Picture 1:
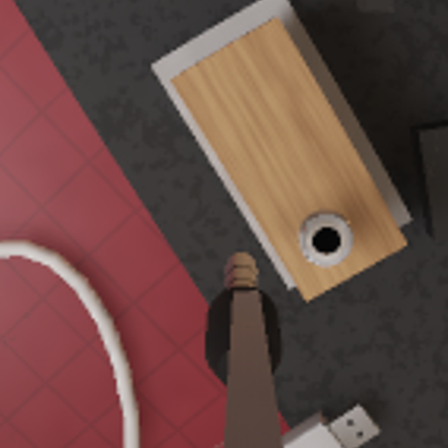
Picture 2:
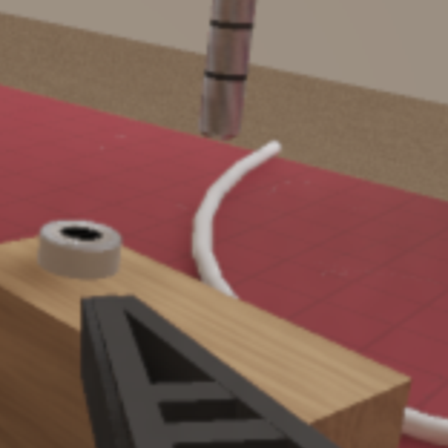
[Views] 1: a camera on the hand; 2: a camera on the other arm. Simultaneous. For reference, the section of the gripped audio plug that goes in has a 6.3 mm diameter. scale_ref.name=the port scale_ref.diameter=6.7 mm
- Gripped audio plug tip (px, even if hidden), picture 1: (241, 265)
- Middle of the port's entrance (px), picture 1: (326, 240)
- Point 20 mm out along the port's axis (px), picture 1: (336, 265)
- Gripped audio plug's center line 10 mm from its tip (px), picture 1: (241, 281)
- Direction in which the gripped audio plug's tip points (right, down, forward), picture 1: [-0.06, -0.39, 0.92]
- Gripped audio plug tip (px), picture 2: (218, 136)
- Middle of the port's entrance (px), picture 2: (81, 233)
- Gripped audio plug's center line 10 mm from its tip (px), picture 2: (226, 71)
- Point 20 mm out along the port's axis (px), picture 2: (95, 104)
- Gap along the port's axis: 15.8 mm
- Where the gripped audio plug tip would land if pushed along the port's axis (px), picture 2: (204, 235)
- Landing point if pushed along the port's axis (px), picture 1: (241, 246)

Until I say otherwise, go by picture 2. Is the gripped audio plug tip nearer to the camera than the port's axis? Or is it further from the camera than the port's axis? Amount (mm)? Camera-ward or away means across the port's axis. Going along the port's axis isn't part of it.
Further, 6.8 mm

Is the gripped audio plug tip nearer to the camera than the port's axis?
No

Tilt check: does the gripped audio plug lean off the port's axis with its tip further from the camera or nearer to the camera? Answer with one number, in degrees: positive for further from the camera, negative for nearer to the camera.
-2

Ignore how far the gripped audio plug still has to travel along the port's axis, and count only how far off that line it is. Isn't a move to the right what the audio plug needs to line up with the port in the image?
No
